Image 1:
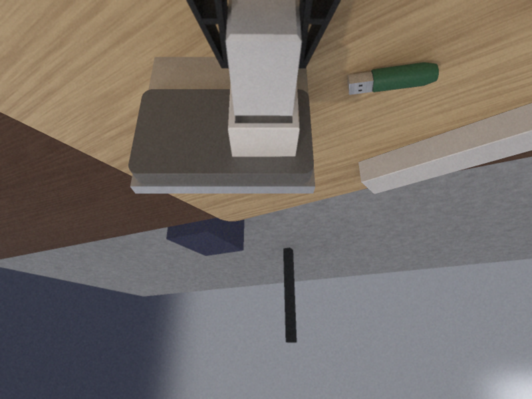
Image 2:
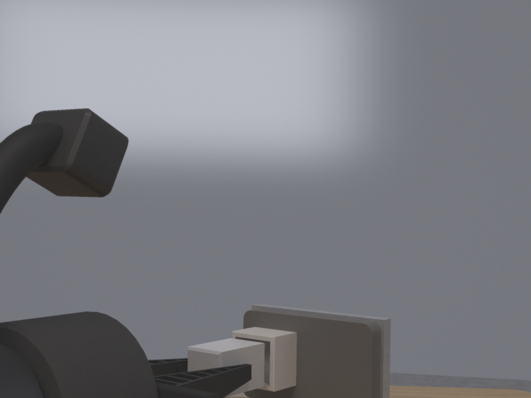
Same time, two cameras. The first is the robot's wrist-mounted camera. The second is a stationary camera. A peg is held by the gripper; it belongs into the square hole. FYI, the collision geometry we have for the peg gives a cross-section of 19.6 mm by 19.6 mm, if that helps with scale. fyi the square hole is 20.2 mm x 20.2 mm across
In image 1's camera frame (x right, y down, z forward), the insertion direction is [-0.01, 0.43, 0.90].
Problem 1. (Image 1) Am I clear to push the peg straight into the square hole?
Yes. It's lined up and straight, so push it straight in.
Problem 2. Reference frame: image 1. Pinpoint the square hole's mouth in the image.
(263, 100)
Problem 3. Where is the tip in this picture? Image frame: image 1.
(263, 95)
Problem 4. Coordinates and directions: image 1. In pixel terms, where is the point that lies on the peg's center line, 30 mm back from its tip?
(263, 18)
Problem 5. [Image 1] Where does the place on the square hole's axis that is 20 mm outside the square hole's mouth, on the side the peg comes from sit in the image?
(263, 55)
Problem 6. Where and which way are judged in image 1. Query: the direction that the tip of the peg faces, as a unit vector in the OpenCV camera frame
[-0.01, 0.43, 0.91]
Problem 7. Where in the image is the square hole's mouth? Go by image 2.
(252, 360)
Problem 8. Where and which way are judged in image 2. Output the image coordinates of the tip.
(248, 361)
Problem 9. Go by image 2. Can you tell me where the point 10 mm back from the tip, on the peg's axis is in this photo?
(234, 364)
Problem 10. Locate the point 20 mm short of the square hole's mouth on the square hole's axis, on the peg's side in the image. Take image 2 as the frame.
(224, 367)
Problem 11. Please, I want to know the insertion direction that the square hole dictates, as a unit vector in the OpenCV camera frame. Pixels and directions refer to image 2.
[0.60, 0.00, 0.80]
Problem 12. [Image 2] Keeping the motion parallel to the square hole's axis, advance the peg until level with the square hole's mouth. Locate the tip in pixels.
(252, 360)
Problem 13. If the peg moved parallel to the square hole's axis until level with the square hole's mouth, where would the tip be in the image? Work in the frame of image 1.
(263, 100)
